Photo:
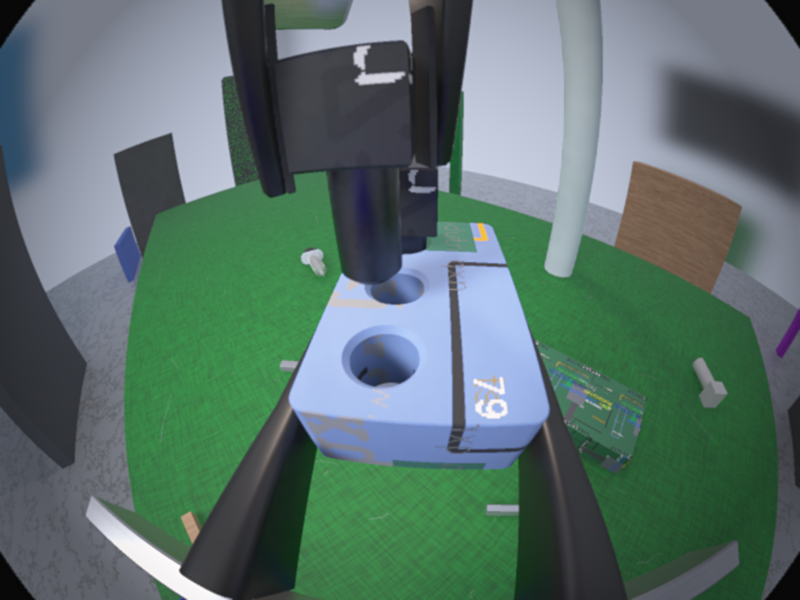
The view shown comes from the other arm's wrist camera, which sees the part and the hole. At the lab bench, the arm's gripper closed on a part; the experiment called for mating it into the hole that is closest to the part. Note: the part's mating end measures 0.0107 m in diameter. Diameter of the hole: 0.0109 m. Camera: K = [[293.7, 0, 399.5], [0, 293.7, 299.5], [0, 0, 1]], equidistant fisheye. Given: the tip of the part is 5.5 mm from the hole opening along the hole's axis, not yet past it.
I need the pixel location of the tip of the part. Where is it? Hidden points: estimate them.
(372, 273)
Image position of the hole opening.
(397, 284)
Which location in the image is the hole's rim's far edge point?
(395, 269)
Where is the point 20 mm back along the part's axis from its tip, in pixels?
(361, 159)
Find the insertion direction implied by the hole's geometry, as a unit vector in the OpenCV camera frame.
[0.04, 0.78, 0.62]
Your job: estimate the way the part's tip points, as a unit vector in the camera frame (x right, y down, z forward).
[0.04, 0.78, 0.62]
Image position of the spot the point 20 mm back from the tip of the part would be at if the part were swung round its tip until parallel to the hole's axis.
(361, 159)
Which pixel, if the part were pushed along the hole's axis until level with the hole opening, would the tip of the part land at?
(375, 297)
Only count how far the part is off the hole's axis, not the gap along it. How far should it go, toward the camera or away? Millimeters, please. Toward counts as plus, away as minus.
-4 mm
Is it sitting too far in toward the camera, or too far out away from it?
Too far in toward the camera
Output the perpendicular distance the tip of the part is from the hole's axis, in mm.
6
